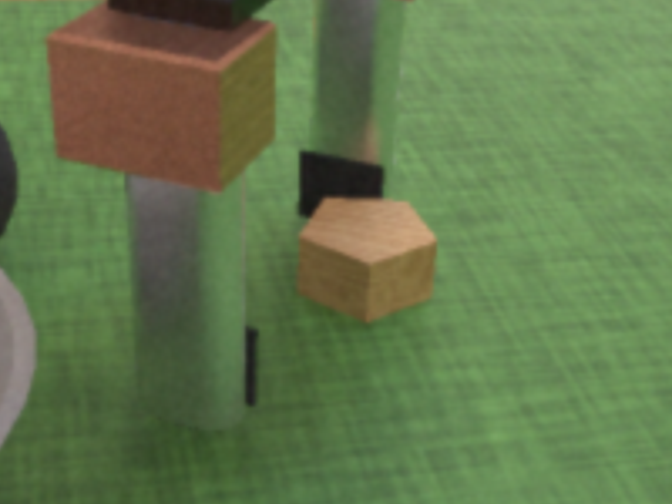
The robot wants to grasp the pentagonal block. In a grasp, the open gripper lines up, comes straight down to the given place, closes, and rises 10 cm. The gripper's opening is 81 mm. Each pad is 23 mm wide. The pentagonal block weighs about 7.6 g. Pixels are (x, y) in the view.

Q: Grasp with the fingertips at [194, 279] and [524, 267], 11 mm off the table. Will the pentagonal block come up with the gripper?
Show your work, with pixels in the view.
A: Way in: clear.
The fingers overlap it by 6 mm from their tips.
Width at the pads: 33 mm
Once gripped, the pads press on it head-on.
Weight: about 7.6 g
Center of mass: [365, 256], 8 mm horizontally from the middle of where it's gripped
The pads can hold that.
Answer: Yes.
